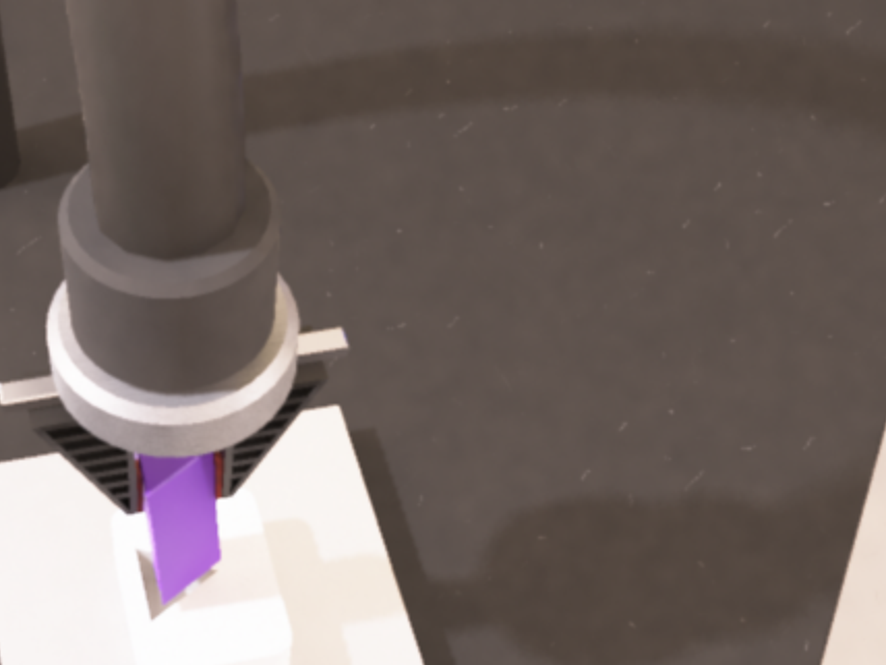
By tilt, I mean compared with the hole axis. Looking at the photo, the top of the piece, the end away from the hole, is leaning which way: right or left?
left
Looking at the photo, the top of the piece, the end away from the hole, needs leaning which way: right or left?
right
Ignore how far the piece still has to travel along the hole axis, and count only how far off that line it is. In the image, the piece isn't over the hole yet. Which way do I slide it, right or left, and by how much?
Left, 4.4 mm
